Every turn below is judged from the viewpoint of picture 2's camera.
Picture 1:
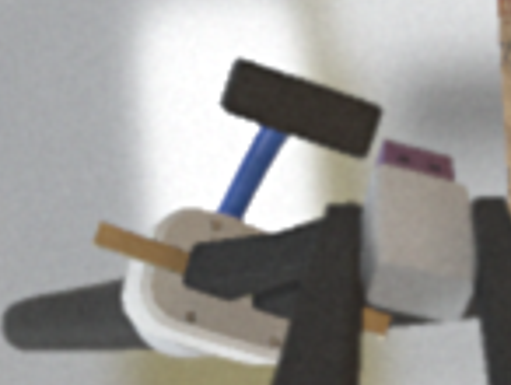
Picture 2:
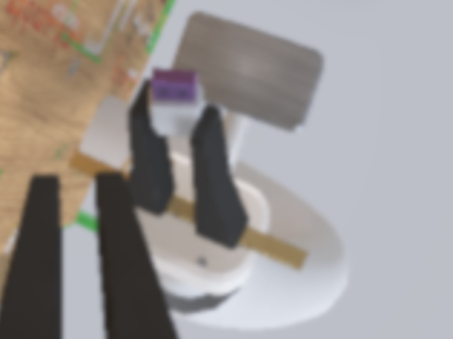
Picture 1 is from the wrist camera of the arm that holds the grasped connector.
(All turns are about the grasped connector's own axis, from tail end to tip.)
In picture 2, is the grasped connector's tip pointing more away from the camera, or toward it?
toward
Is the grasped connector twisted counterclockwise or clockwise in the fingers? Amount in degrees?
counterclockwise, 20°
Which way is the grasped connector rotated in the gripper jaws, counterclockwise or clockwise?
counterclockwise
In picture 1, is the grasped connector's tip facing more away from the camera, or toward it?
away
